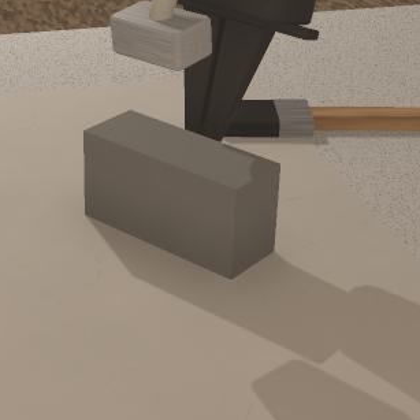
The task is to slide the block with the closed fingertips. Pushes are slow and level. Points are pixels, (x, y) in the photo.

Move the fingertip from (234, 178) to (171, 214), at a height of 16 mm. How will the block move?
It slides along with almost no turn.
